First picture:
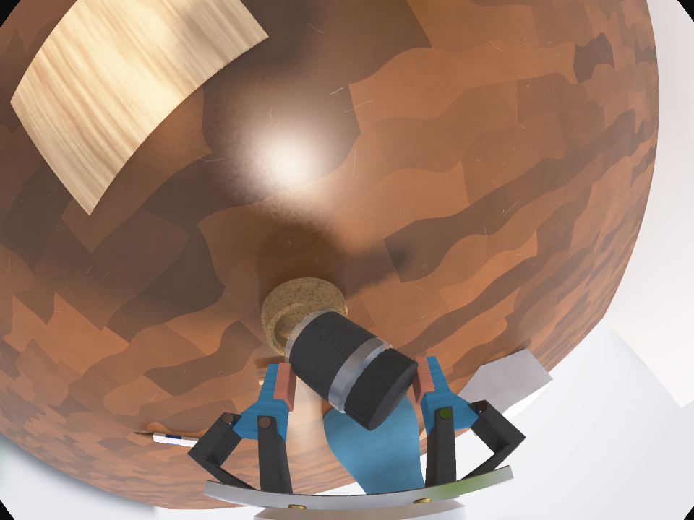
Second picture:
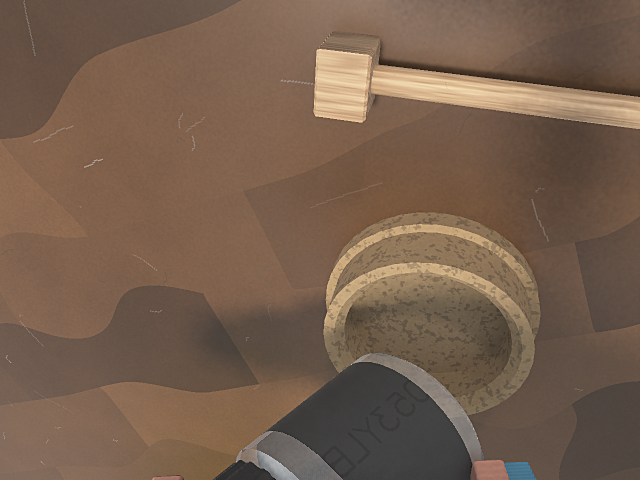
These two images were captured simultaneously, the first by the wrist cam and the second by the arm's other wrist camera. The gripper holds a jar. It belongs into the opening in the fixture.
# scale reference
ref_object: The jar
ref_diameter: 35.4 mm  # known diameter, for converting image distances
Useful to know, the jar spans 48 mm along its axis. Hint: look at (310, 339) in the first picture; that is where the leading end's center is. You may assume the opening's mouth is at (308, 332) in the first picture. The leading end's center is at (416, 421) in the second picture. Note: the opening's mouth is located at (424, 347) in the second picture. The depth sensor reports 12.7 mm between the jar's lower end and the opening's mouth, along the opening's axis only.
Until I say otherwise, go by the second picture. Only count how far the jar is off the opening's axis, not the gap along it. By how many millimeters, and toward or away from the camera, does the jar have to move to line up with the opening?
9.5 mm toward the camera.
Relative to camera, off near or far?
Far
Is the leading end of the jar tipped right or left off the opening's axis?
right
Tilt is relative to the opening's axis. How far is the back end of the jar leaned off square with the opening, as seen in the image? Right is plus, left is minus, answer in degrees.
-32°
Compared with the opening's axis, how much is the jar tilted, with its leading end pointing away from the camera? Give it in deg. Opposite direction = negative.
0
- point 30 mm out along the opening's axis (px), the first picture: (320, 379)
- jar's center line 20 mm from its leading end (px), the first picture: (341, 361)
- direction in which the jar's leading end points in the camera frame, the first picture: [-0.75, -0.35, 0.56]
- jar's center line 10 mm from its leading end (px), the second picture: (386, 450)
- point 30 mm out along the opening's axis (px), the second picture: (411, 463)
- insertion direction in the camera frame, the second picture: [0.22, -0.54, 0.81]
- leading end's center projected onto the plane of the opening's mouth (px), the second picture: (421, 377)
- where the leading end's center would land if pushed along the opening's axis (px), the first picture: (306, 320)
